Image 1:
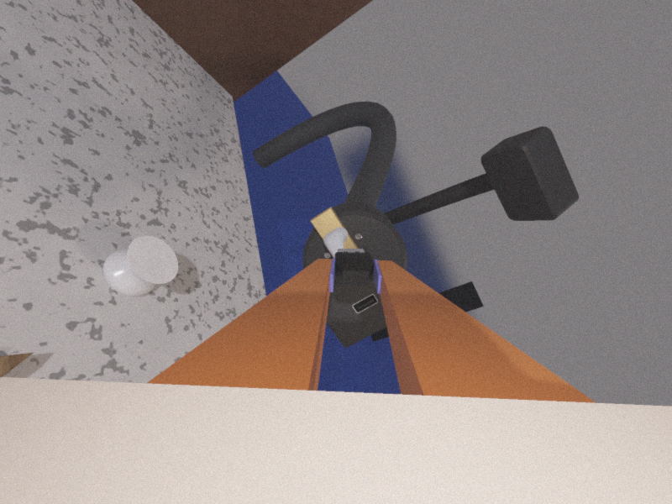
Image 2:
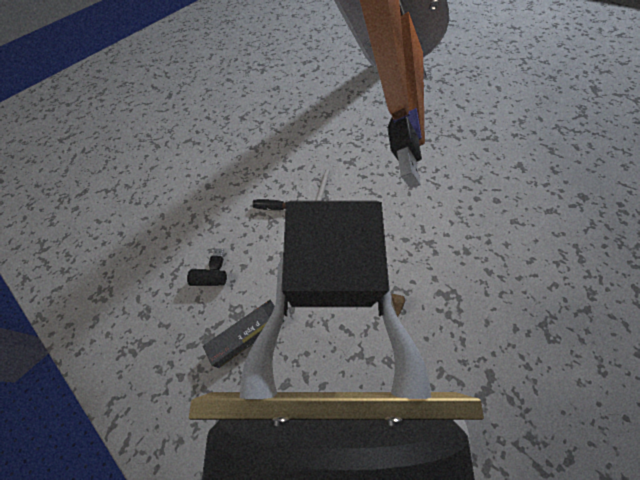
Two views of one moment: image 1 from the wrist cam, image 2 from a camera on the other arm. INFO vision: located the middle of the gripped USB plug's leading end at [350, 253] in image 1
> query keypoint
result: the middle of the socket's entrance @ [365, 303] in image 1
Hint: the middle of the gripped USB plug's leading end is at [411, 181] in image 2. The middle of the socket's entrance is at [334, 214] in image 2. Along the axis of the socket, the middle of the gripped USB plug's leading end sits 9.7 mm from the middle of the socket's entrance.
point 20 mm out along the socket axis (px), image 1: [367, 323]
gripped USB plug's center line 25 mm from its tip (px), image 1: [354, 273]
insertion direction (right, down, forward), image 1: [0.04, -0.29, 0.96]
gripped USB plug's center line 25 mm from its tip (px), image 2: [402, 130]
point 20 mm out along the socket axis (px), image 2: [333, 173]
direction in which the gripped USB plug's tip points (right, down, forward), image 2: [0.04, 0.94, -0.33]
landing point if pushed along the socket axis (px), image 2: [414, 202]
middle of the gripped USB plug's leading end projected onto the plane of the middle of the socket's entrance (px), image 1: [350, 247]
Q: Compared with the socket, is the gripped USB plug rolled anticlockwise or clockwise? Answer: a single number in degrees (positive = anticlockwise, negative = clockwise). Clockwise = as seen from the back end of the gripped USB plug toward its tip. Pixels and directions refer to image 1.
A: -33.9
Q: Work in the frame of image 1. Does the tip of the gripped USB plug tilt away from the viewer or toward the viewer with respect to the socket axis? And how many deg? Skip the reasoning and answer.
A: toward, 1.2°
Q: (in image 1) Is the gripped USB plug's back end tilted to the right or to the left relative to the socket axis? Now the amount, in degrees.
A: right, 3.1°
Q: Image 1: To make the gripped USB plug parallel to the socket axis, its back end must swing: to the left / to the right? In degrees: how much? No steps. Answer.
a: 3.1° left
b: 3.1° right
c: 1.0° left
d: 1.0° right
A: a
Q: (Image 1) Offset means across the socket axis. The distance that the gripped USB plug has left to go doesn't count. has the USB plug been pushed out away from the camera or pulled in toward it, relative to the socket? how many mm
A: pulled in toward the camera, 31.7 mm
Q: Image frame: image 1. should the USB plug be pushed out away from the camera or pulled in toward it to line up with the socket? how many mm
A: pushed out away from the camera, 31.7 mm
